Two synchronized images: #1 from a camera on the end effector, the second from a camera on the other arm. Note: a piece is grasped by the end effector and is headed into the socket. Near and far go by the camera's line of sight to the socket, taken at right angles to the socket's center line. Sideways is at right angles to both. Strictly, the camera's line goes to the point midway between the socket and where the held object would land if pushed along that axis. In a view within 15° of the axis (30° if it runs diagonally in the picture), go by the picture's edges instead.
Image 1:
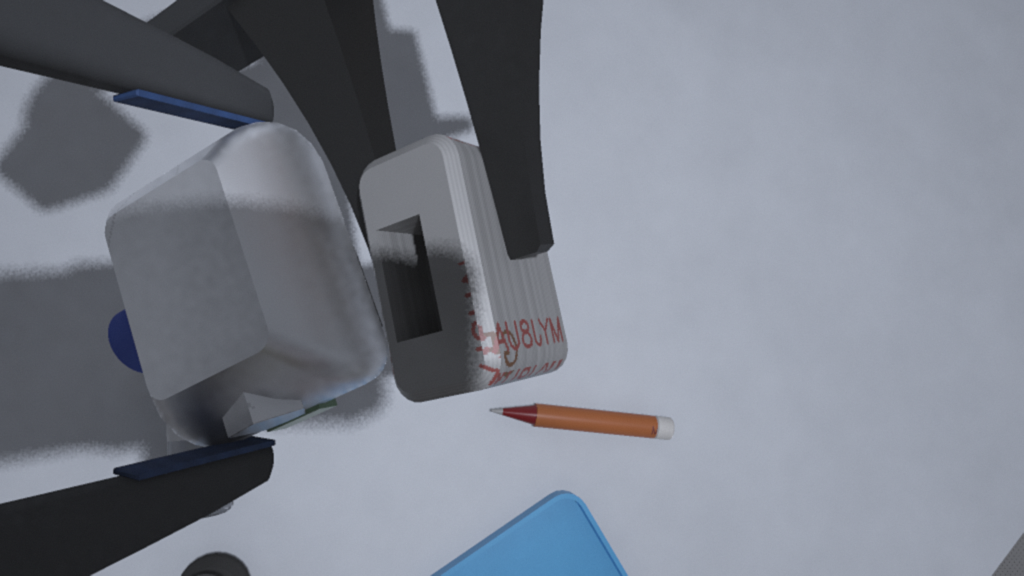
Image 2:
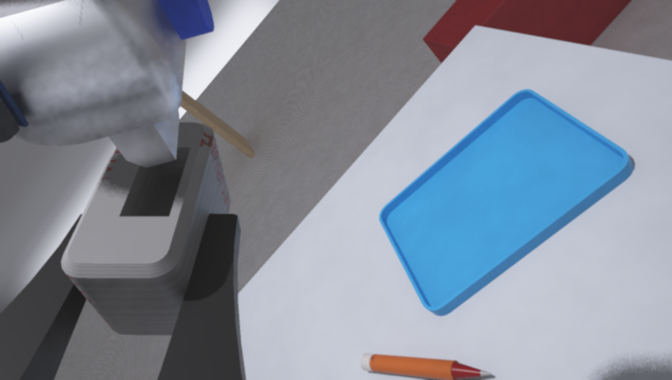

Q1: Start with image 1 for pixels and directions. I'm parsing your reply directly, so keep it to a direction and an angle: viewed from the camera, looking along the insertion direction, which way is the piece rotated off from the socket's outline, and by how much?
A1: counterclockwise 11°
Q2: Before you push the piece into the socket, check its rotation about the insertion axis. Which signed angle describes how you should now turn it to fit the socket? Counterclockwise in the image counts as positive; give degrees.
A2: -11°
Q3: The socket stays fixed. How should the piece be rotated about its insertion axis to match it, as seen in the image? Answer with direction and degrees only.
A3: clockwise 11 degrees
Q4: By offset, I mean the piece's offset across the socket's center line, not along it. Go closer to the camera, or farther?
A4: Closer.
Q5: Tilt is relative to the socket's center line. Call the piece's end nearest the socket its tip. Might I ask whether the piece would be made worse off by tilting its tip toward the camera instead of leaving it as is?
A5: No
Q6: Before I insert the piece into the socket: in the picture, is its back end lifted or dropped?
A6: Lifted
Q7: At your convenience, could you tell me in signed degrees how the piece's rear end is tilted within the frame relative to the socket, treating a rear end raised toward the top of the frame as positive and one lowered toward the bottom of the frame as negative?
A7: +3°
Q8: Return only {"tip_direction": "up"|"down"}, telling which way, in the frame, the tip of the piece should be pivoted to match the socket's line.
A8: {"tip_direction": "up"}
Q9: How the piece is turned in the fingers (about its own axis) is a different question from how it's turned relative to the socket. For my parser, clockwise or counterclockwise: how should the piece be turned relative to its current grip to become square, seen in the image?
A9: clockwise
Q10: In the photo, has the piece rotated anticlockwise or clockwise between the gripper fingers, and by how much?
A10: It has rotated 24° anticlockwise between the fingers.
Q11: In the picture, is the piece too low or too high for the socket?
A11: It's too low in the picture.
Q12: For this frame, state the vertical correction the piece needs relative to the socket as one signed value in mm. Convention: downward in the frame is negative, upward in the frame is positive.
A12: +2.4 mm
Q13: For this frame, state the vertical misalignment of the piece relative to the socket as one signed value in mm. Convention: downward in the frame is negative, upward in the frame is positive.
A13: -2.4 mm
